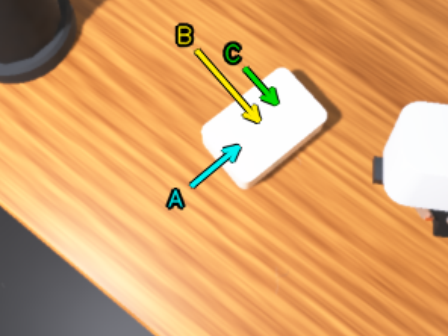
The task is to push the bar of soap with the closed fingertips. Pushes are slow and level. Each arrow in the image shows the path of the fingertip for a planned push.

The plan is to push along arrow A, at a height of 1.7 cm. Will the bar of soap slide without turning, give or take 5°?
Yes.
